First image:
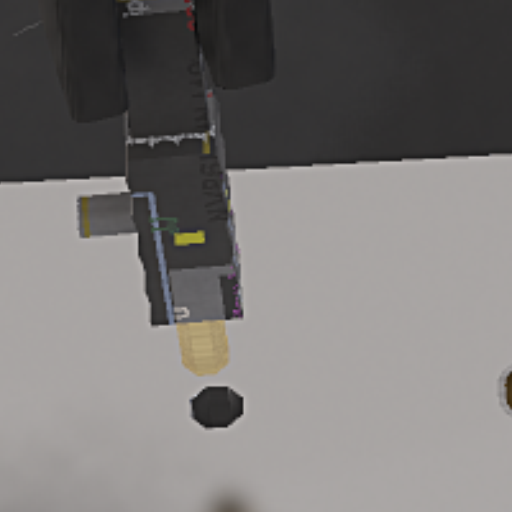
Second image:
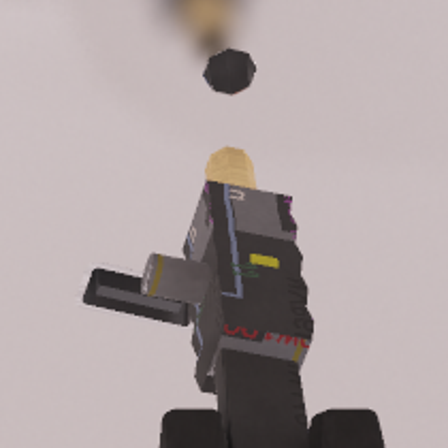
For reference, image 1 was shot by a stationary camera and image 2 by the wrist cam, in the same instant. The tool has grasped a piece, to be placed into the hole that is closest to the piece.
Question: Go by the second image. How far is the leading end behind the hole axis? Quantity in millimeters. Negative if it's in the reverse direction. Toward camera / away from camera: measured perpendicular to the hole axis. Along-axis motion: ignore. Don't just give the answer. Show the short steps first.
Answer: The second image: leading end at (228, 165), hole at (230, 72)
The first image: leading end at (206, 357), hole at (216, 406)
Let g be the gap along the axis, d the offset away from the second image's camera, and s the offset to the right in the second image
s ≈ -1.4 mm
In the second image it looks 8.9 mm out along the axis: 0.51 g + 0.86 d + 0.01 s = 8.9
In the first image it looks 4.6 mm out along the axis: 0.62 g - 0.74 d + 0.25 s = 4.6
Solving: g = 11.9 mm, d = 3.3 mm
Final answer: 3.3

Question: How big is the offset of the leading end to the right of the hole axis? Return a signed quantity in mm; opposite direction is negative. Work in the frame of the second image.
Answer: -1.4
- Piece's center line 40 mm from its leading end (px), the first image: (160, 60)
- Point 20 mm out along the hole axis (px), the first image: (195, 271)
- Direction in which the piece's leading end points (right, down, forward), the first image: [0.12, 0.71, 0.70]
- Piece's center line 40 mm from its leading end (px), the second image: (263, 425)
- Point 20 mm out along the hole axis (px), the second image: (245, 180)
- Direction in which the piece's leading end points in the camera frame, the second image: [0.03, -0.66, 0.75]
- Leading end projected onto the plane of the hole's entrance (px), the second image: (220, 102)
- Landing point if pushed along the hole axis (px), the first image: (218, 436)
